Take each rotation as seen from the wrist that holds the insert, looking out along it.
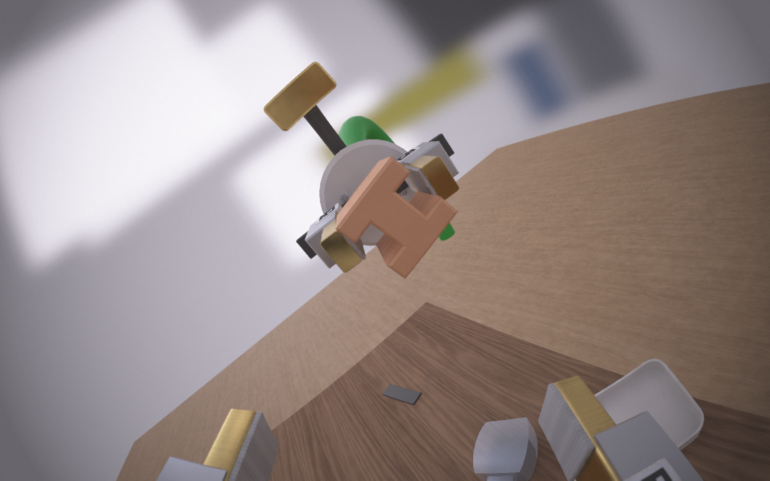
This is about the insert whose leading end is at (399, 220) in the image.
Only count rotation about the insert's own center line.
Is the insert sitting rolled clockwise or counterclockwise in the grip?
Clockwise
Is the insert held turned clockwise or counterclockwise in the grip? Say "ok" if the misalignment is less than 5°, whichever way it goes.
Clockwise
